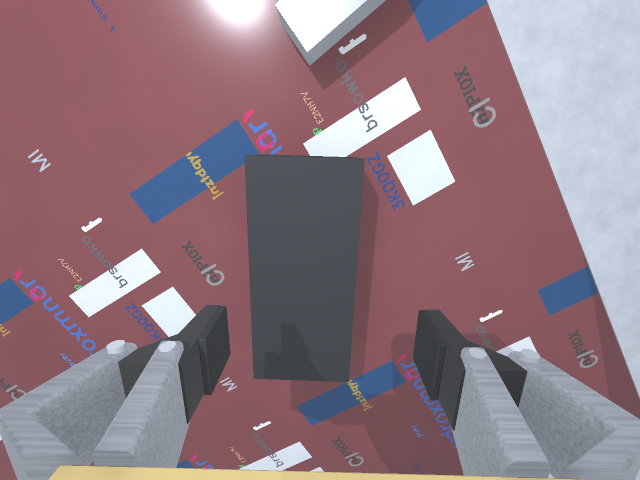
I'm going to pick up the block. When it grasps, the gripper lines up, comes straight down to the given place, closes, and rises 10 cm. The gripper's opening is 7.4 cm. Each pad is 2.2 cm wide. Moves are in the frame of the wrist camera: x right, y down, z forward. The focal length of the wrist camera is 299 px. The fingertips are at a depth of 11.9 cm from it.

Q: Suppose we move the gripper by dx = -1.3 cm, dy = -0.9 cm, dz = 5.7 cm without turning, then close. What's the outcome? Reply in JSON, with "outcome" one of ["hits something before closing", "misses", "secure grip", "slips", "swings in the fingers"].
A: {"outcome": "misses"}
